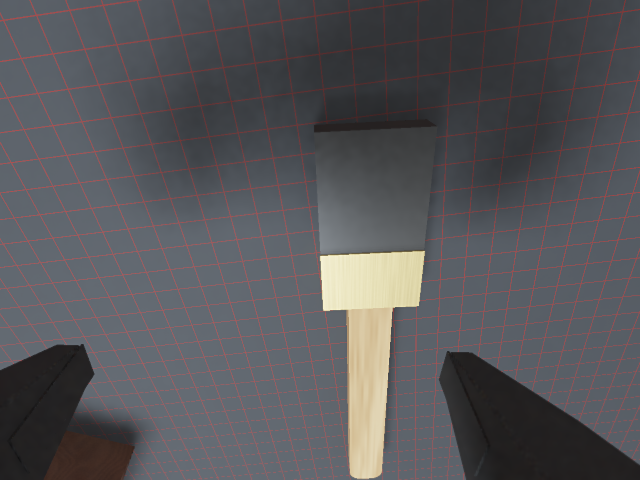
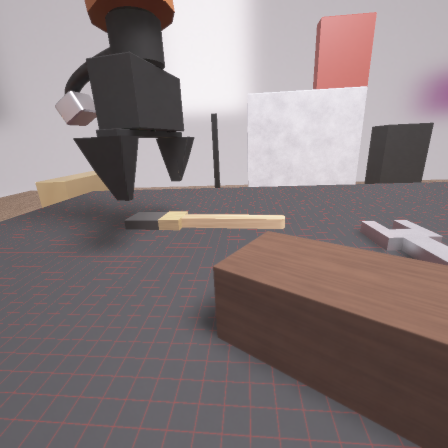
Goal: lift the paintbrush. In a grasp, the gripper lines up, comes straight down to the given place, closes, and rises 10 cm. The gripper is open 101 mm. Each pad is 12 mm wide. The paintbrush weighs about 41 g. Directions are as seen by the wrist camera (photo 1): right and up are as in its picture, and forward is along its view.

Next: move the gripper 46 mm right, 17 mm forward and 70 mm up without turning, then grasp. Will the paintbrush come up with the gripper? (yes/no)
yes

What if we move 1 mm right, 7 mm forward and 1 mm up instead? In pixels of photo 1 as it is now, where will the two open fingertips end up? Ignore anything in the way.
(107, 347) and (439, 353)

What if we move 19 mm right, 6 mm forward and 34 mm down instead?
(166, 466) and (499, 469)
